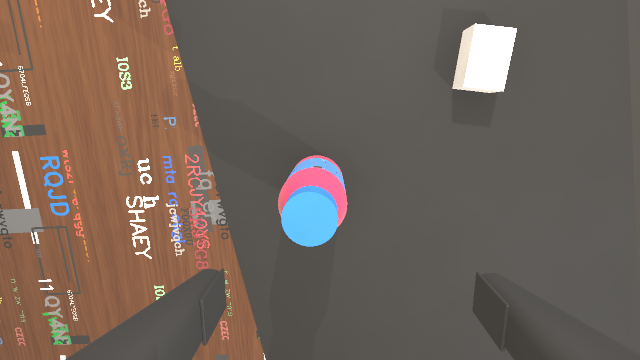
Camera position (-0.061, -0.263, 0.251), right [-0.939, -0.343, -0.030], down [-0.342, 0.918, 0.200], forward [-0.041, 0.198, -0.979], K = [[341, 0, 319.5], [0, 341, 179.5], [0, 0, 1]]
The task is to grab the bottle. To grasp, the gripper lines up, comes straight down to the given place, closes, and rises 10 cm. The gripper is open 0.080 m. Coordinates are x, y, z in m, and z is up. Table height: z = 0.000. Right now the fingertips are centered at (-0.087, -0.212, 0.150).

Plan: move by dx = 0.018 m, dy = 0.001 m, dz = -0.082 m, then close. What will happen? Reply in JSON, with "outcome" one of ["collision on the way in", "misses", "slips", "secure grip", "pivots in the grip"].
{"outcome": "secure grip"}

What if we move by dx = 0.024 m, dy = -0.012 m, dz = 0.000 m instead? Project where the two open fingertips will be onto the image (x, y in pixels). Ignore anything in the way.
(164, 230) and (419, 232)

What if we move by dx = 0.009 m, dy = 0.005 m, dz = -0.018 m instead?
(213, 268) and (426, 271)
